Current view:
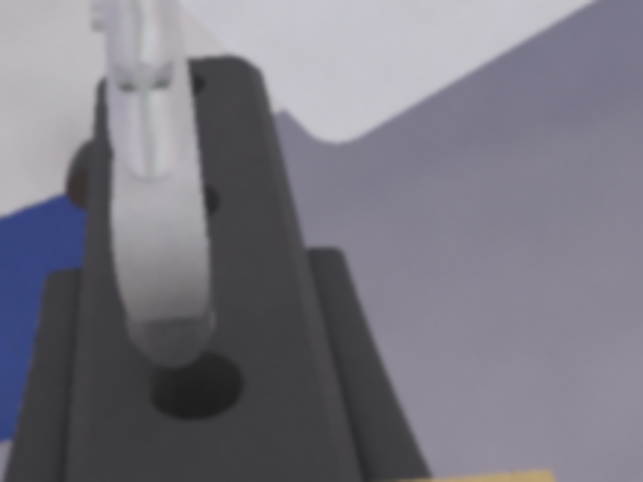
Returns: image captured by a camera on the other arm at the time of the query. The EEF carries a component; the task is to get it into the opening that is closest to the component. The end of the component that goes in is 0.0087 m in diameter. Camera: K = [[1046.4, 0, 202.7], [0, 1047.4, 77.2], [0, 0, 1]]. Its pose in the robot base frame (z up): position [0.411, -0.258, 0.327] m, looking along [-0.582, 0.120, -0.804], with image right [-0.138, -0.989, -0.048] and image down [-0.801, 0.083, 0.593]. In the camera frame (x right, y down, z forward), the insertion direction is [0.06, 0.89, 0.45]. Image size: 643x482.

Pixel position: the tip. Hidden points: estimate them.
[173, 348]
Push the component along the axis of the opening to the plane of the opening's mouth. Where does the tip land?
[175, 364]
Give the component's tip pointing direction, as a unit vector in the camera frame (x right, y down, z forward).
[0.06, 0.89, 0.45]
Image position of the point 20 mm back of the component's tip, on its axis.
[157, 183]
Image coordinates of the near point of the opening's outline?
[199, 420]
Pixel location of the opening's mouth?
[195, 384]
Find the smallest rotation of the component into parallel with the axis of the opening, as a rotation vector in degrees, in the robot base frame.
[0, 0, 0]
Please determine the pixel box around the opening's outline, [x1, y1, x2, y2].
[146, 350, 244, 420]
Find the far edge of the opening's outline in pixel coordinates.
[192, 351]
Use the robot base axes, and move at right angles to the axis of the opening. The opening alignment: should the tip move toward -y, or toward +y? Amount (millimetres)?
2.3 mm -y
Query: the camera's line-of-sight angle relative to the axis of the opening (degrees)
47
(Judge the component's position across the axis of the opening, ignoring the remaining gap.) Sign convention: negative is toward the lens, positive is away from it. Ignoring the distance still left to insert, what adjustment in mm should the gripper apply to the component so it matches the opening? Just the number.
-3.2
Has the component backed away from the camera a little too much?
Yes
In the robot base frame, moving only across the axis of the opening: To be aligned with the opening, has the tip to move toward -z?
No
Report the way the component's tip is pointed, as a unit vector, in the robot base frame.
[-0.98, 0.07, 0.17]
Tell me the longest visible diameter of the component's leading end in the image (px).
56
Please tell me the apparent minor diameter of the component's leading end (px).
37
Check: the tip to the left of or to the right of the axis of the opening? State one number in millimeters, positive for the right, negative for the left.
-1.9
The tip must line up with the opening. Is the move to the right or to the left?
Right
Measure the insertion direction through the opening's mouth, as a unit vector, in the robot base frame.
[-0.98, 0.07, 0.17]
